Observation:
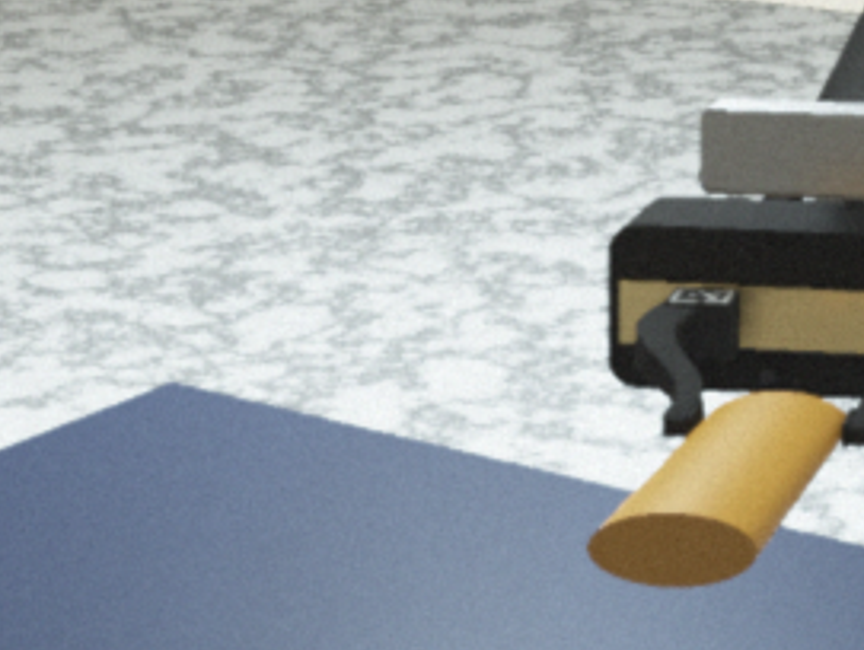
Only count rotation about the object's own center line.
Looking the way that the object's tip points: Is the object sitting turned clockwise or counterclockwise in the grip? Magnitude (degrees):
4 deg clockwise
